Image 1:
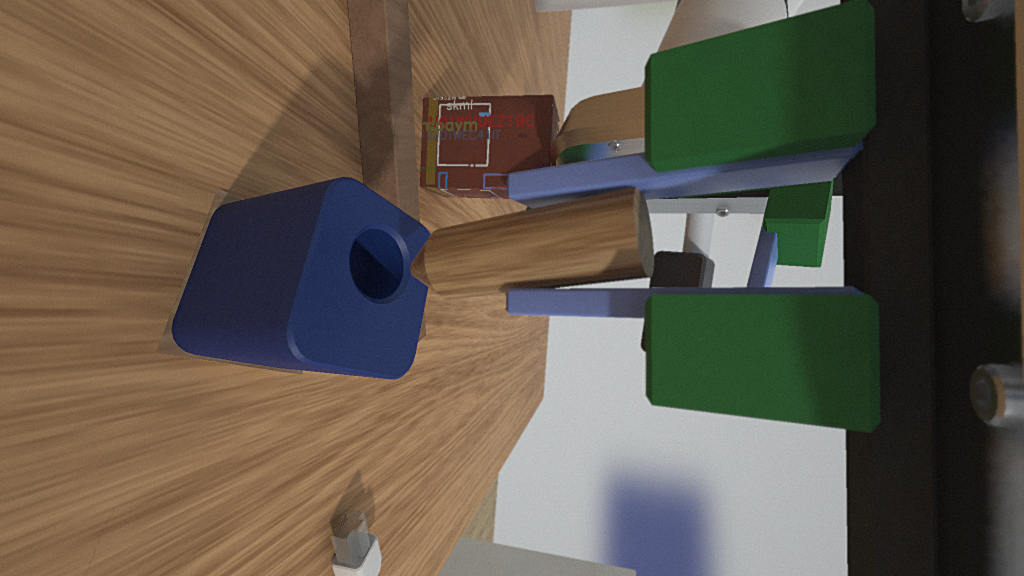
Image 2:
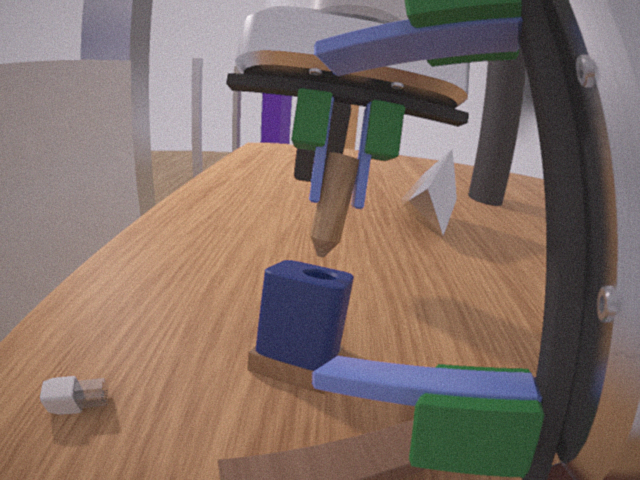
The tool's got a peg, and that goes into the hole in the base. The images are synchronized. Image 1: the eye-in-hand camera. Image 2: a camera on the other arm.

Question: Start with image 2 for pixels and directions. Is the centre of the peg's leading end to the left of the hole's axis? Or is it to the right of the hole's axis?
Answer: Left

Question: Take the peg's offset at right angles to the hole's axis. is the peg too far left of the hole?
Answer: yes

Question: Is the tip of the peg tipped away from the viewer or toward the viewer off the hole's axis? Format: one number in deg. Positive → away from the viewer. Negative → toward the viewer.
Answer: -1

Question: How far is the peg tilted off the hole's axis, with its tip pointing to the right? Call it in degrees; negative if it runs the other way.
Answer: -4

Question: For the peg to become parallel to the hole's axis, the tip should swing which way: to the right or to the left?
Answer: Right
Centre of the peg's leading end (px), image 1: (415, 269)
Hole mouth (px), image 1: (382, 263)
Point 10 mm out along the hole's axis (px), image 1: (417, 261)
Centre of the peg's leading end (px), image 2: (320, 256)
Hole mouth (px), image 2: (320, 274)
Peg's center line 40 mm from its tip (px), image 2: (340, 172)
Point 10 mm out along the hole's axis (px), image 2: (324, 253)
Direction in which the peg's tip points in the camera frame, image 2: [-0.23, 0.96, 0.14]
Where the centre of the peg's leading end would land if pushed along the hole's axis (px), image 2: (317, 274)
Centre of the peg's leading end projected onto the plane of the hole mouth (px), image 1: (386, 271)
